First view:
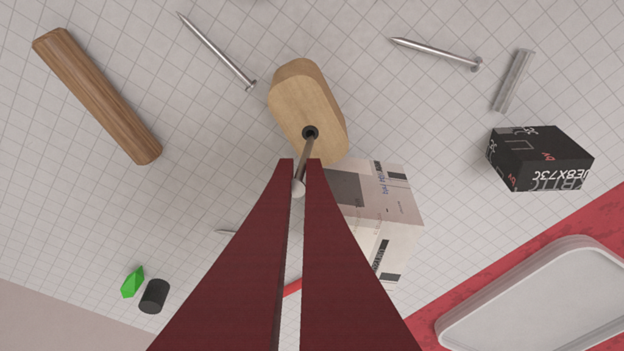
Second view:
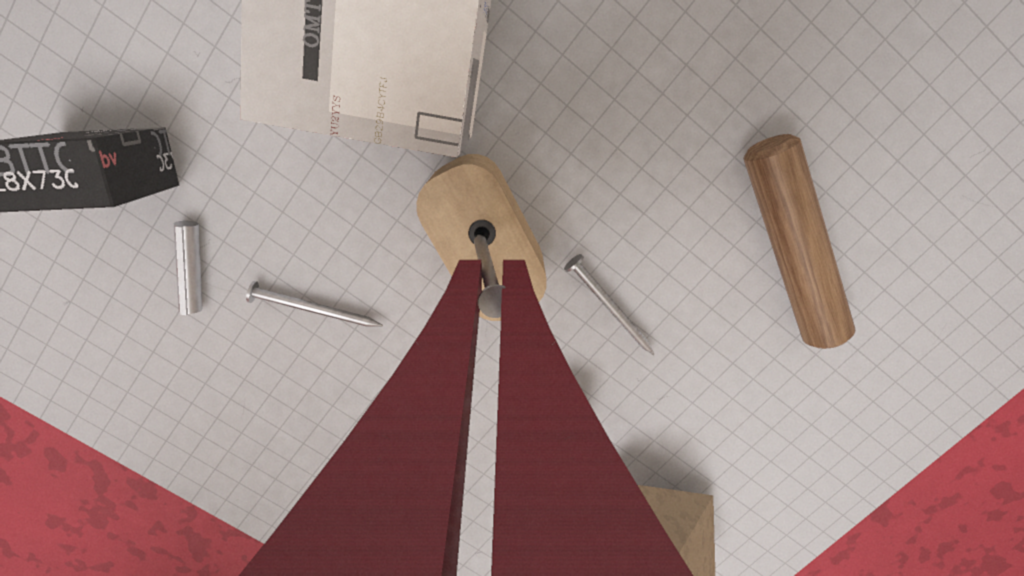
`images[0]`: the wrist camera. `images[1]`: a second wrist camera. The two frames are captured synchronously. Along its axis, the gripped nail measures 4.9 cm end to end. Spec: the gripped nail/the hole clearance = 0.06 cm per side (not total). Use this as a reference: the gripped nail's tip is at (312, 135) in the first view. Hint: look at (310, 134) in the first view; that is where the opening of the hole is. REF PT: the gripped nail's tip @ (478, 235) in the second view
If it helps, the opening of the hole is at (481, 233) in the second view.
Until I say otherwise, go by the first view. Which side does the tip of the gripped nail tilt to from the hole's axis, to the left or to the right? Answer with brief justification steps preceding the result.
Tip at (312, 135)
30 mm back along its center line: (302, 165)
If it were straight, that would be at (312, 169)
The difference has a component of 9.6 px to the left
At about 2.33 px/mm, that's 9.6 / 2.33 = 4.1 mm
Its tail end leans asin(4.1 / 30) = 8° that way, so its tip points to the right
Answer: right
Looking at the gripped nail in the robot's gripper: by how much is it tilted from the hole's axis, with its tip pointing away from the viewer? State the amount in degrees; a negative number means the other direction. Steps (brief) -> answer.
If it were straight, the gripped nail would be seen about 29° from end-on
It's seen about 26° from end-on
Its tail end leans 29 - 26 = 3° toward the viewer, so its tip points away from the viewer
Answer: 3
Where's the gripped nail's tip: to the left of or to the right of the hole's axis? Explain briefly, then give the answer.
Tip at (312, 135), hole at (310, 134)
Gap along the axis ≈ 1.7 mm
Pushed straight in, it lands at (312, 133)
Its miss has a component of 2.0 px to the right
Scale that way ≈ 1.99 px/mm
Offset = 2.0 / 1.99 = 1.0 mm
Answer: right
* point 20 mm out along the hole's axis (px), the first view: (310, 155)
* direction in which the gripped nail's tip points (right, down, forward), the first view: [0.14, -0.52, 0.84]
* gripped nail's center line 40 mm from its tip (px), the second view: (492, 287)
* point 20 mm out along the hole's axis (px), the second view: (478, 252)
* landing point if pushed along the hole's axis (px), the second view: (478, 234)
